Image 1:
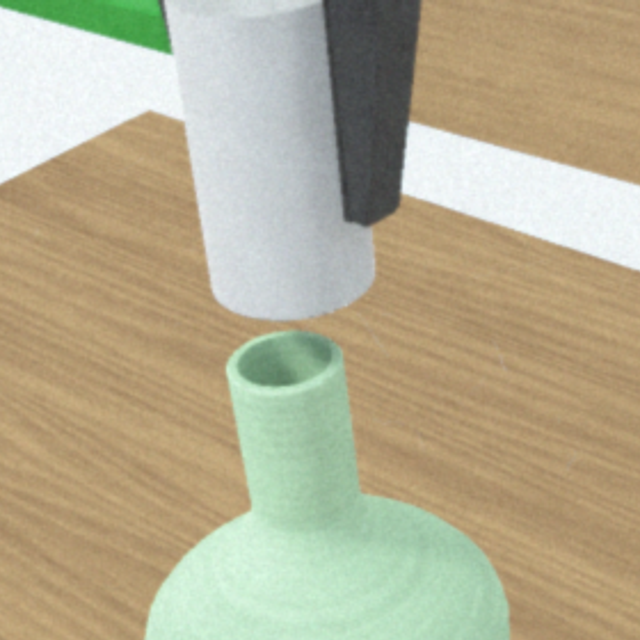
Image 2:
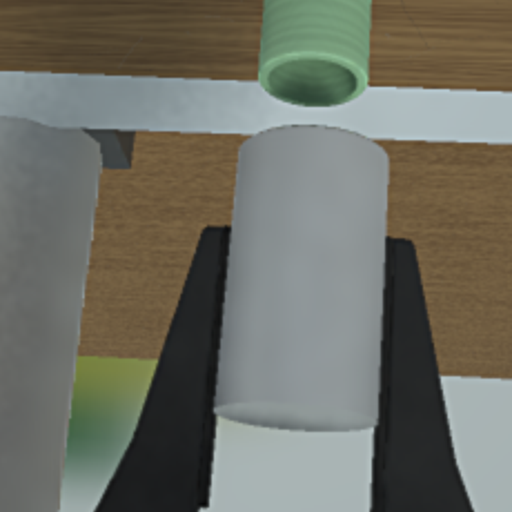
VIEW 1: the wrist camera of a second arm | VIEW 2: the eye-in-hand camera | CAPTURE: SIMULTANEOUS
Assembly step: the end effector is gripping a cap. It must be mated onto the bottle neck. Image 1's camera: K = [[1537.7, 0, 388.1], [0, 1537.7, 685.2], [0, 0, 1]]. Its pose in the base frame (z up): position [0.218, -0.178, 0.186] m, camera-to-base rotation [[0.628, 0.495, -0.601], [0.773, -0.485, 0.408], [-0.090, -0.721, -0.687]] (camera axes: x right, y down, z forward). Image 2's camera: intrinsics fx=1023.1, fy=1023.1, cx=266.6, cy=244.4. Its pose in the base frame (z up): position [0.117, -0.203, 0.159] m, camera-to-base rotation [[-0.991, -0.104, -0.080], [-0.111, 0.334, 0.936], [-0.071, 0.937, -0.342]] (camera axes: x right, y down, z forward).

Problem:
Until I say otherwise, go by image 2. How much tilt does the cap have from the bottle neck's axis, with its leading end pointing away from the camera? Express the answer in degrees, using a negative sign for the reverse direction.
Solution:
-1
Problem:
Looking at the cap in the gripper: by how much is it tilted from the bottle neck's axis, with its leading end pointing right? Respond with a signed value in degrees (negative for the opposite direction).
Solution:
0
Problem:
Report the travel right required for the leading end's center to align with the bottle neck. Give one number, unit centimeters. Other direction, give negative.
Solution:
-0.06
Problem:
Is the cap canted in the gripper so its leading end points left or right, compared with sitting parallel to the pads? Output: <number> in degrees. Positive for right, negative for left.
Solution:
0
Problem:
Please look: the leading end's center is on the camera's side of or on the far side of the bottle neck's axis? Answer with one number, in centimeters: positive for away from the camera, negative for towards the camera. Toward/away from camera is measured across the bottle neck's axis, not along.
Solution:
0.31
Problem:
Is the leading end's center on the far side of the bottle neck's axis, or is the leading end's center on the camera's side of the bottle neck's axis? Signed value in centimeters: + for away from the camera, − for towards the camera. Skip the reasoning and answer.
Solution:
0.31
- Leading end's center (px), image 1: (293, 280)
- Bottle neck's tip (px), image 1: (284, 360)
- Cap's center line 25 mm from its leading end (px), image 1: (260, 13)
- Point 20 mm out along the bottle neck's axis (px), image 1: (253, 165)
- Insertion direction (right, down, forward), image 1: [0.09, 0.72, 0.69]
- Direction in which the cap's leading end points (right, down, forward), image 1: [0.07, 0.73, 0.68]
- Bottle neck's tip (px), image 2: (312, 82)
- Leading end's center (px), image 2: (313, 156)
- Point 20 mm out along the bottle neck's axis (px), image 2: (301, 263)
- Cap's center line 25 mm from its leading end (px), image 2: (297, 392)
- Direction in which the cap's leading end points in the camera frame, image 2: [0.08, -0.94, 0.32]
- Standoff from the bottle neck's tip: 0.70 cm
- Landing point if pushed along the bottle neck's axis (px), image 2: (317, 97)
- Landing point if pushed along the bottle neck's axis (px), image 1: (303, 344)
